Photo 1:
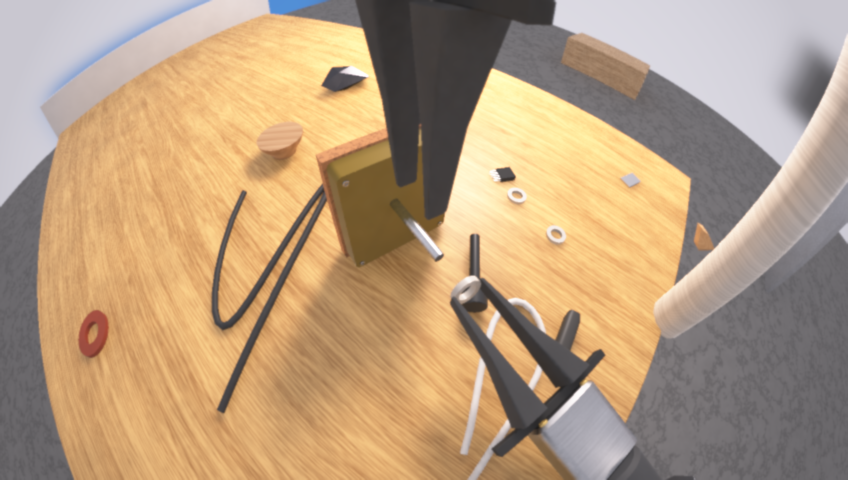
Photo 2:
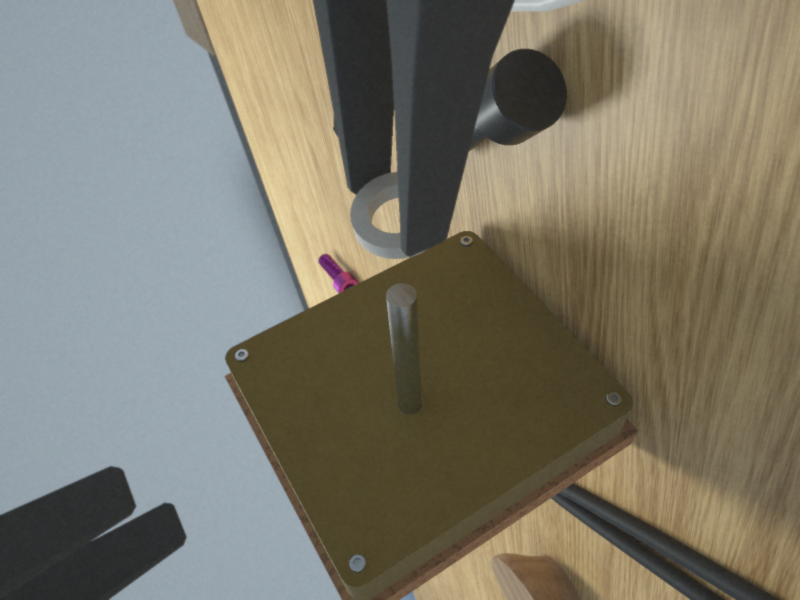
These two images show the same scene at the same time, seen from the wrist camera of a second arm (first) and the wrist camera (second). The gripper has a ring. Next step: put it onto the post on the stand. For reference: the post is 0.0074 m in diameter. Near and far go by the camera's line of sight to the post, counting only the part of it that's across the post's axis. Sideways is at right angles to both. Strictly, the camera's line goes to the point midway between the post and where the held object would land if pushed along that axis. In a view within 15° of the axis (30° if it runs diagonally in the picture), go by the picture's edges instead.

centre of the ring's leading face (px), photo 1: (463, 288)
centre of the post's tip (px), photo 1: (439, 257)
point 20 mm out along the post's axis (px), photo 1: (458, 281)
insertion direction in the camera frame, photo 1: [-0.56, -0.68, 0.47]
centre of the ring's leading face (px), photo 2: (400, 220)
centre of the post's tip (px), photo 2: (401, 295)
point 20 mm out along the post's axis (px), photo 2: (396, 239)
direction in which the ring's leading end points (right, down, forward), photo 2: [0.15, 0.50, 0.85]
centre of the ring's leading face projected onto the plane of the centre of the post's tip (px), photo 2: (405, 292)
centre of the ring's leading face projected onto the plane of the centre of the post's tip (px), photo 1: (439, 258)

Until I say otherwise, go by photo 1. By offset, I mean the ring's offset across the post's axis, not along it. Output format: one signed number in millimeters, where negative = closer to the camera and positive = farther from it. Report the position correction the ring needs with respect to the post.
-1

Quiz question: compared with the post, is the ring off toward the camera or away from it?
Away from it

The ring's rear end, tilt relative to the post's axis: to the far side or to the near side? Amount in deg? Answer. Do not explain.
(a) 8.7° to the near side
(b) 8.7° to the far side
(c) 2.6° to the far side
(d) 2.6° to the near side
a
